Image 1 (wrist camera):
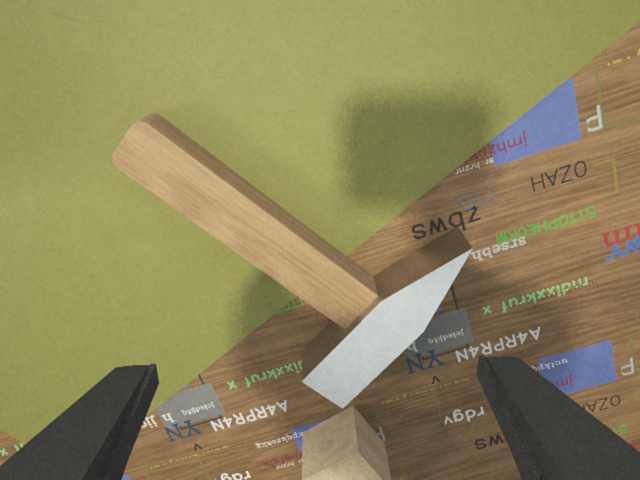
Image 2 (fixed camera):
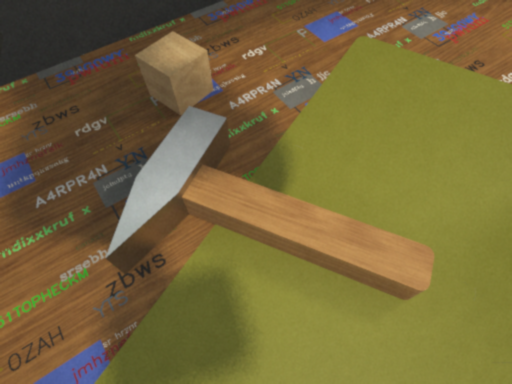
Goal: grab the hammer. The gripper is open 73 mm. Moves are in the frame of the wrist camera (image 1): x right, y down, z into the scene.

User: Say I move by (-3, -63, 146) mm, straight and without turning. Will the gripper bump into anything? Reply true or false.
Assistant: true
